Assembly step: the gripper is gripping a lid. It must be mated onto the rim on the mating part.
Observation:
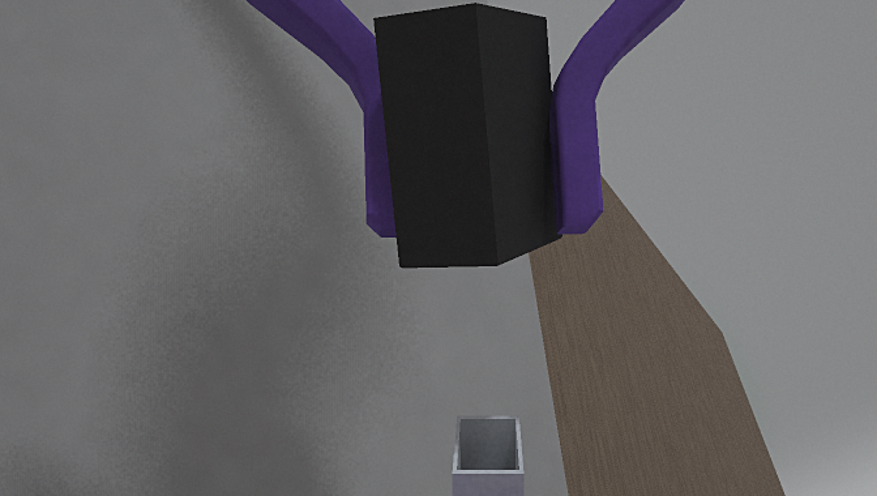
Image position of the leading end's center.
(486, 252)
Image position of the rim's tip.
(488, 442)
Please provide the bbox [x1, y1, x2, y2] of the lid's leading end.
[399, 238, 562, 268]
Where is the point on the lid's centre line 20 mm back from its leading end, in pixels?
(473, 107)
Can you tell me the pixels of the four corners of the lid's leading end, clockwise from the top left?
(399, 268), (476, 241), (562, 238), (498, 266)
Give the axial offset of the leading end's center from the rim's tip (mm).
25
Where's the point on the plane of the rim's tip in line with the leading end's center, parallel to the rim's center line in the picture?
(486, 422)
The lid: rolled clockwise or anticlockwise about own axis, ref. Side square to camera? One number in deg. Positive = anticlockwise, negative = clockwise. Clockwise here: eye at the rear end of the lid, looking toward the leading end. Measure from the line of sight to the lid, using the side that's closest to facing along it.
-24.5
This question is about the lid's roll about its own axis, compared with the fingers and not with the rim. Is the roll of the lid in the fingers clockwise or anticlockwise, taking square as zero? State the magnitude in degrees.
31.5° clockwise
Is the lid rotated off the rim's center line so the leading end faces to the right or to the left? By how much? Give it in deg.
5.0° right
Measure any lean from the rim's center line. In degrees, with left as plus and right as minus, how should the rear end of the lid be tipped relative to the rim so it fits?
-5.0°
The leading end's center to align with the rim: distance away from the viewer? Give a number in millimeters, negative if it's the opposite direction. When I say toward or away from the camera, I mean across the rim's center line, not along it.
-7
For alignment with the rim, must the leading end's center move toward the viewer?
yes
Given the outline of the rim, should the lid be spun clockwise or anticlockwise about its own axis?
anticlockwise
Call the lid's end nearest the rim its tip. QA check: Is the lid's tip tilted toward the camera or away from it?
The tip is tilted 4.6° toward the camera.
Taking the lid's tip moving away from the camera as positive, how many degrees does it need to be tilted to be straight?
4.6°
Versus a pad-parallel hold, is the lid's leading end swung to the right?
yes
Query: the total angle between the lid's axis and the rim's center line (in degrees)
6.7
